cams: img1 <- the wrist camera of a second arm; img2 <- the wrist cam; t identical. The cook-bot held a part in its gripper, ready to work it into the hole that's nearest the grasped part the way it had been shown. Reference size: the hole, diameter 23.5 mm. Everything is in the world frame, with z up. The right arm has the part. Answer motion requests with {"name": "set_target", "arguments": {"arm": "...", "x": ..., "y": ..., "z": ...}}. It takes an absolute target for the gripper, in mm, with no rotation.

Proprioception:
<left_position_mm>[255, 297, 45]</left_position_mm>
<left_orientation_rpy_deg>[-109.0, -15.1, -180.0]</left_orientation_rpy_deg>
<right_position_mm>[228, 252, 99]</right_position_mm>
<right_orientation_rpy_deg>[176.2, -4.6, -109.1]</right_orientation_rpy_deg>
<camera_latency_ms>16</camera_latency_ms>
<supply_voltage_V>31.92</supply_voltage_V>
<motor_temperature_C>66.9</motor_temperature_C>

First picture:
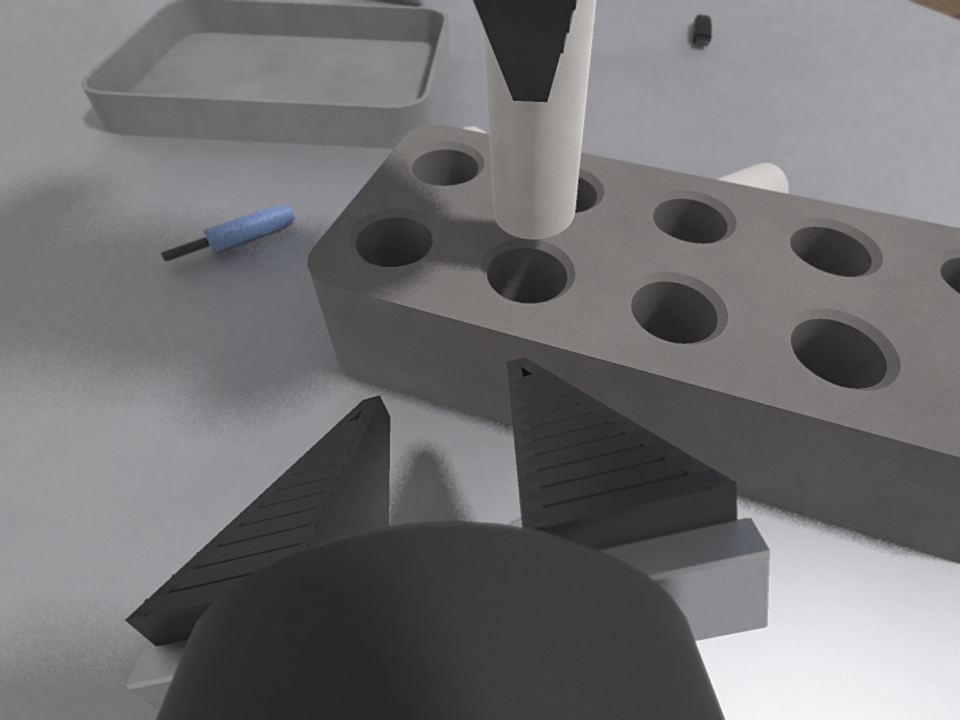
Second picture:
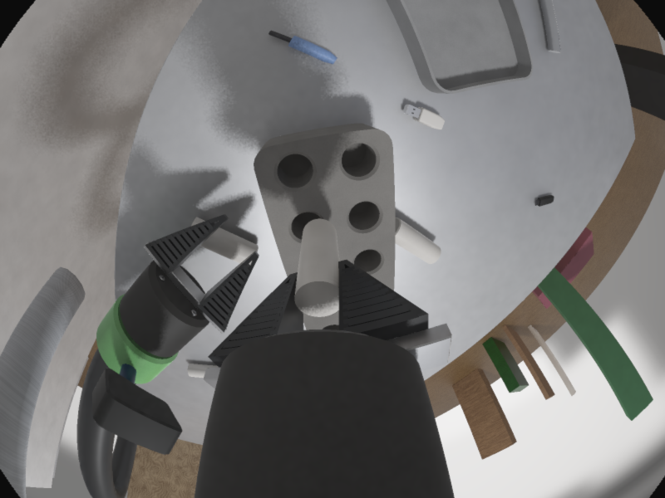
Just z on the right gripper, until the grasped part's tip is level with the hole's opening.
{"name": "set_target", "arguments": {"arm": "right", "x": 228, "y": 252, "z": 86}}
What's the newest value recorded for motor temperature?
66.9 C
